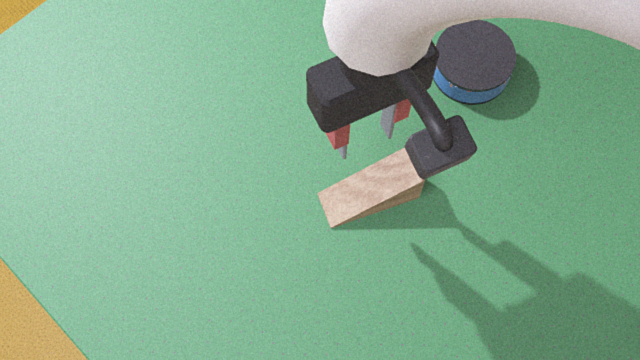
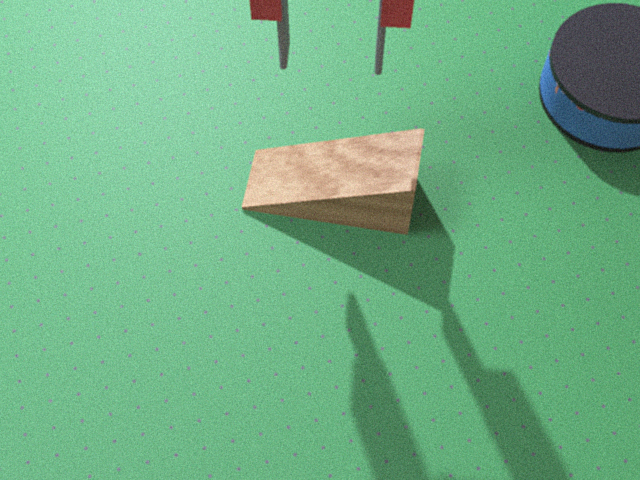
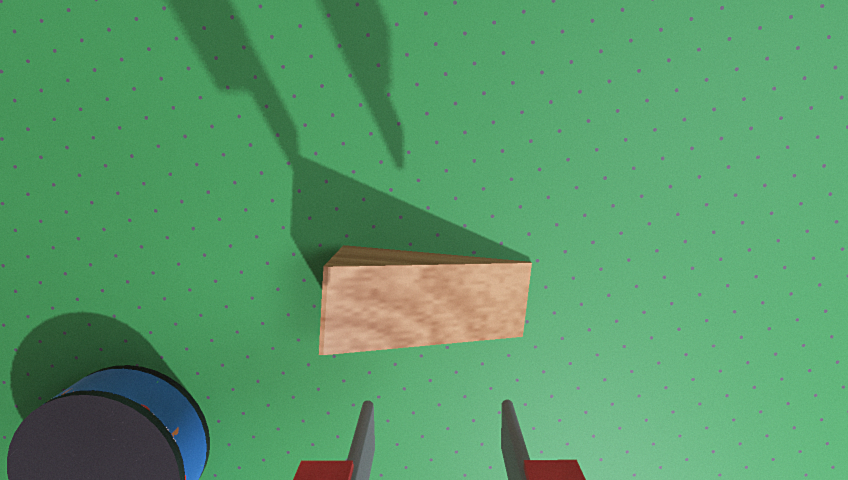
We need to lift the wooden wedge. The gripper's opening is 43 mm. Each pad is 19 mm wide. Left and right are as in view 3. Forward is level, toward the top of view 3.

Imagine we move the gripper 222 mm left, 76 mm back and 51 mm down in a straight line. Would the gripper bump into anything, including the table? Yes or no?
No
